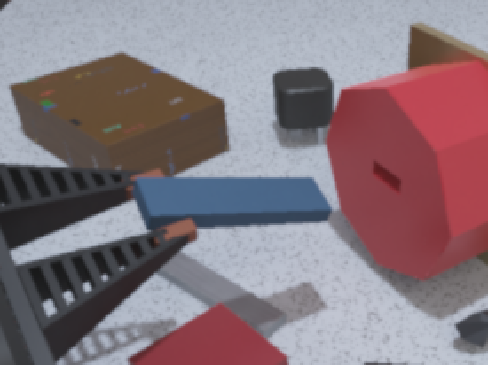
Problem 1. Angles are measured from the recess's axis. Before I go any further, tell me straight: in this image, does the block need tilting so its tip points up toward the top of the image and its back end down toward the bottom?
Yes

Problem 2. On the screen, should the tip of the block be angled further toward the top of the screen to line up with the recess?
Yes

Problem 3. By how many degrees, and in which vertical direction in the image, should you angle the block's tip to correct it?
15° up

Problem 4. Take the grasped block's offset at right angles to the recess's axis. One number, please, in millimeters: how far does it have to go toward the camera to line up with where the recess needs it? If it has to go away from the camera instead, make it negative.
-3 mm

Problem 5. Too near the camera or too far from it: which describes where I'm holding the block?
Too near the camera.

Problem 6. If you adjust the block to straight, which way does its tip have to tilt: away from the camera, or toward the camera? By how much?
Toward the camera, 10 degrees

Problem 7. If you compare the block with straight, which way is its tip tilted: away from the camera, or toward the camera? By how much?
Away from the camera, 10 degrees

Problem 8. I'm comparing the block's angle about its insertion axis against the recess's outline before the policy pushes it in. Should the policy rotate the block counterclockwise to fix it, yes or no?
Yes.
